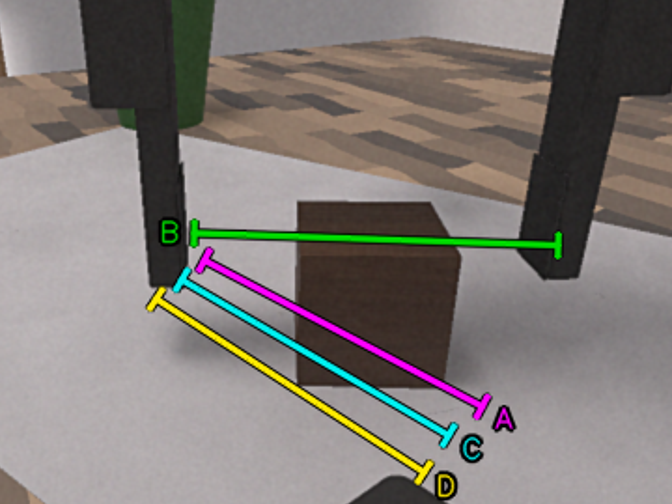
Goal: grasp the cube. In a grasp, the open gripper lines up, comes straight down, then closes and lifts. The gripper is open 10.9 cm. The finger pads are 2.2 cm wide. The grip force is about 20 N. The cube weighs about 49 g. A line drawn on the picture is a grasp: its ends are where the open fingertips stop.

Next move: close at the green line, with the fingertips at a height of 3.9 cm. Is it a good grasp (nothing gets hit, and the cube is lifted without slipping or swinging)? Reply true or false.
true
